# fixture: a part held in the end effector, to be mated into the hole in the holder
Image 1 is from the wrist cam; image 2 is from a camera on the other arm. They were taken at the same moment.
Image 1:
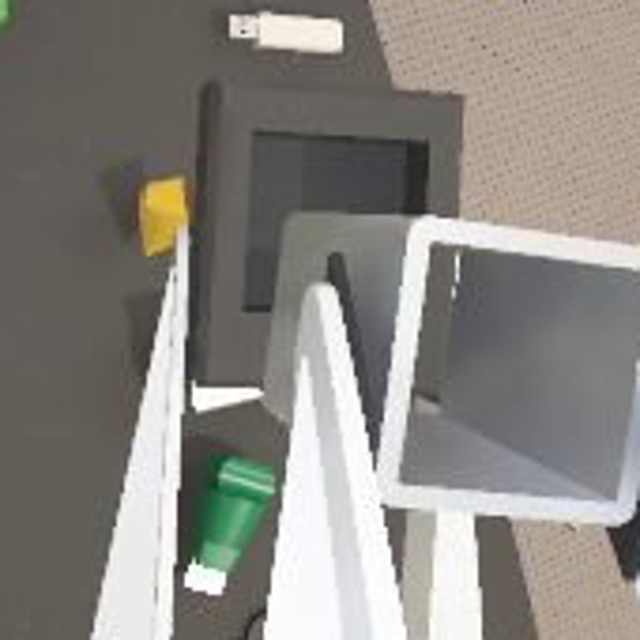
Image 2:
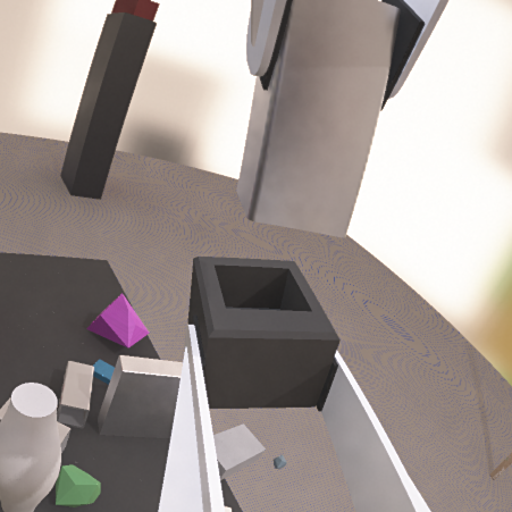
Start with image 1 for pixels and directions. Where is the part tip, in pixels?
[370, 322]
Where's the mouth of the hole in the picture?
[337, 226]
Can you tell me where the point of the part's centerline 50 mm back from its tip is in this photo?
[477, 358]
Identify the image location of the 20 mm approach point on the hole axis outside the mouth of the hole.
[357, 227]
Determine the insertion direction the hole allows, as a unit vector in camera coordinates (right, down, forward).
[-0.03, -0.08, 1.00]
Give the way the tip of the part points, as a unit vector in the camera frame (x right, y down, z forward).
[-0.10, -0.08, 0.99]
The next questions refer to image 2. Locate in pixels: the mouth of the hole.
[260, 286]
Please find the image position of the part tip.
[288, 211]
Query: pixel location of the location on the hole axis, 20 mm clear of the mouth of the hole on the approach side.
[269, 237]
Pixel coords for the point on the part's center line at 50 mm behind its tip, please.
[321, 51]
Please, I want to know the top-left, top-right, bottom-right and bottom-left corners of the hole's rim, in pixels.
[214, 264], [288, 268], [312, 311], [225, 308]
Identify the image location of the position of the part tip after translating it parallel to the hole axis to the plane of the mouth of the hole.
[269, 307]
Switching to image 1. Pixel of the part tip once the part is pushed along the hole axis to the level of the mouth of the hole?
[333, 305]
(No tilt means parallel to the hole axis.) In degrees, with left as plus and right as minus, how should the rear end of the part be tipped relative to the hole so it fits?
+4°
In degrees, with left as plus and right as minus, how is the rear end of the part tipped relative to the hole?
-4°
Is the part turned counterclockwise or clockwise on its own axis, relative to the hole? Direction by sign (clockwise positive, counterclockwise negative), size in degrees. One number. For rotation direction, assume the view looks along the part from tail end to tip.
+4
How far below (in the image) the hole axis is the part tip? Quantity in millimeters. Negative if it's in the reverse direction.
+14
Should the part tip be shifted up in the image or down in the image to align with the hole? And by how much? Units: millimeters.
up, 14 mm
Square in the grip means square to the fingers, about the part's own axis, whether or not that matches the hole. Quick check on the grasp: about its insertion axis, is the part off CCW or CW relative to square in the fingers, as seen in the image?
CW
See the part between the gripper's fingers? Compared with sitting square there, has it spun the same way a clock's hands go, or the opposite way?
It has spun the same way as a clock's hands, by 4°.
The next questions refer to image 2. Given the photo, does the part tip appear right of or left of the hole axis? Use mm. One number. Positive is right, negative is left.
+5
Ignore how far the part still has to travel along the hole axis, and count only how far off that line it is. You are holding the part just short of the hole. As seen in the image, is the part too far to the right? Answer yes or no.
Yes
